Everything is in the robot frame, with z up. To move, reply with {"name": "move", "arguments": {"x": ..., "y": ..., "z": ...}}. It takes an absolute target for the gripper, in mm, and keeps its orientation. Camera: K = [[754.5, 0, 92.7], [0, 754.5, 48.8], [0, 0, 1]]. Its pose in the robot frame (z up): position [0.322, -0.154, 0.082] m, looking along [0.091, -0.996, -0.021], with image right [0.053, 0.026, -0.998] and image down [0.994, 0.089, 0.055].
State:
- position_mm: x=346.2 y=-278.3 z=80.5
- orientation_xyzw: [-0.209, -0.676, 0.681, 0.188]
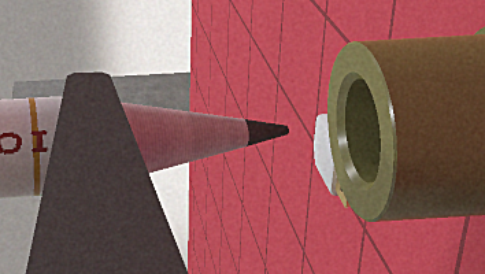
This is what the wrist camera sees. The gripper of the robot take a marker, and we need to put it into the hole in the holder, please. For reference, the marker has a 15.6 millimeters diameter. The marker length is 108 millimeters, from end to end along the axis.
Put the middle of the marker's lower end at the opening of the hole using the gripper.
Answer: {"name": "move", "arguments": {"x": 350.2, "y": -292.7, "z": 63.3}}
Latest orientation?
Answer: [-0.209, -0.676, 0.681, 0.188]
